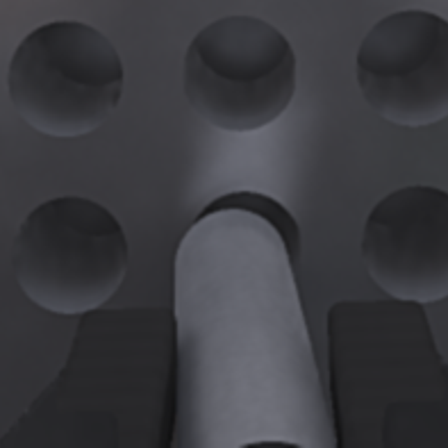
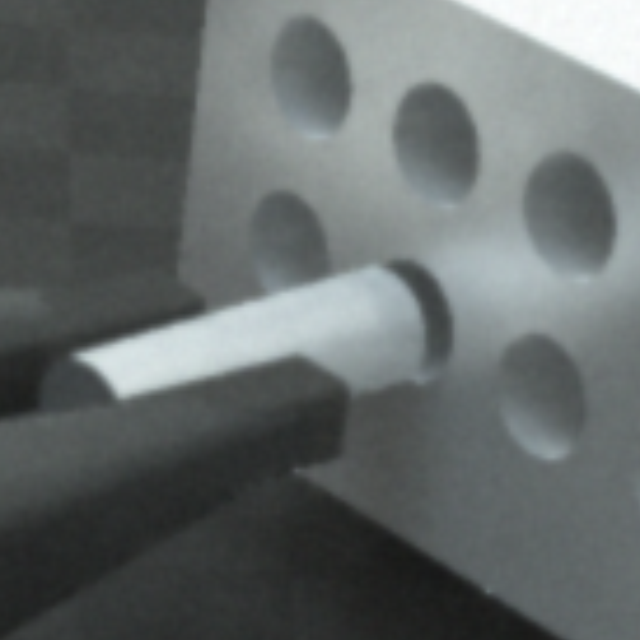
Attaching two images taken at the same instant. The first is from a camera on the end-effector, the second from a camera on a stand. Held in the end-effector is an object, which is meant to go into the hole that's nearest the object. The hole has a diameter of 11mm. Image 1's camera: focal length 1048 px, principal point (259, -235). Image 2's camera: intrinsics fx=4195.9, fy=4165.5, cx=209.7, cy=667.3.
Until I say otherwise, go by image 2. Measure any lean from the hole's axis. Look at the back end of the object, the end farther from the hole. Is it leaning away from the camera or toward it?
Toward it
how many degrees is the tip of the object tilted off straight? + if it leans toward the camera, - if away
-4°
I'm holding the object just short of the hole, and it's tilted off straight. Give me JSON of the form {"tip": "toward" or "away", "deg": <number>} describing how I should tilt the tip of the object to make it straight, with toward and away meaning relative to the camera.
{"tip": "toward", "deg": 4}
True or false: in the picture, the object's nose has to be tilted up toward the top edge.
False
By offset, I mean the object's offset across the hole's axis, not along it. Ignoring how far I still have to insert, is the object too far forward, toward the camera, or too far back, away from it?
It's too far back.
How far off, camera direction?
1.3 mm too far from the camera.
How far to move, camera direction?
1.3 mm toward the camera.
